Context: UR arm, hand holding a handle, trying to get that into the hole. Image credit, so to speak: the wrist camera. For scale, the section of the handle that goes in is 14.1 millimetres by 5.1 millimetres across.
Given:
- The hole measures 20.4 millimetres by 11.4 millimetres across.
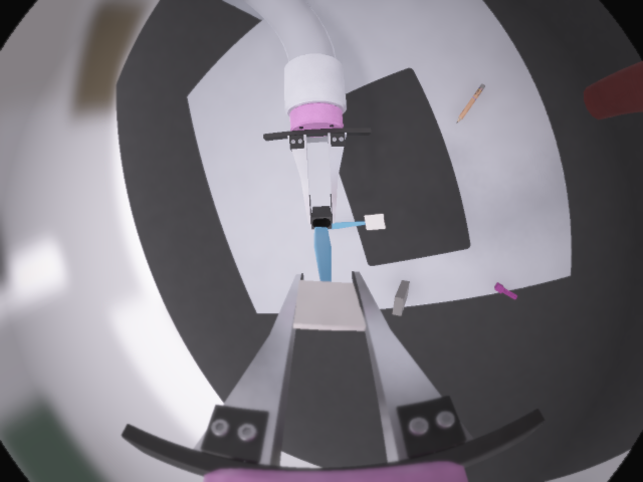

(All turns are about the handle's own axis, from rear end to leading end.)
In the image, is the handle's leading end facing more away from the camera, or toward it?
away
